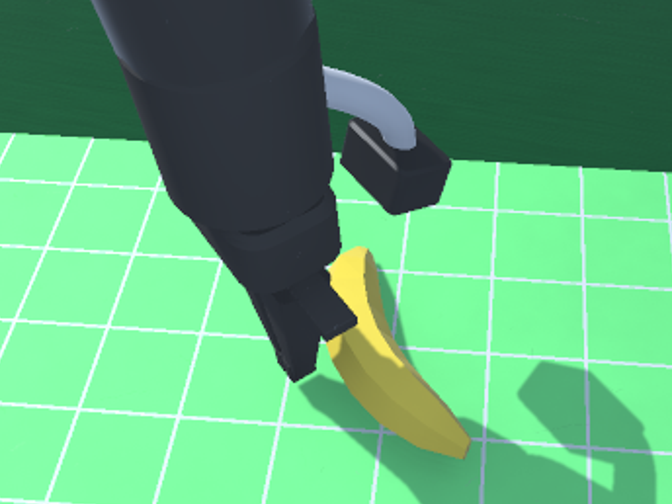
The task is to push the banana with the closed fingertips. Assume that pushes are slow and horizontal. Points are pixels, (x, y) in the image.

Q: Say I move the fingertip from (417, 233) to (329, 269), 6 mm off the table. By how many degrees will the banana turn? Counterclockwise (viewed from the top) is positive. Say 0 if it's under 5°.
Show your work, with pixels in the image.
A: In the image, it goes mostly left.
The center of mass is at (374, 347). Projected to the push's height, it's at (375, 356).
The push's line passes above the center of mass.
Pushing left, above the center of mass, turns it counterclockwise.
Answer: 20
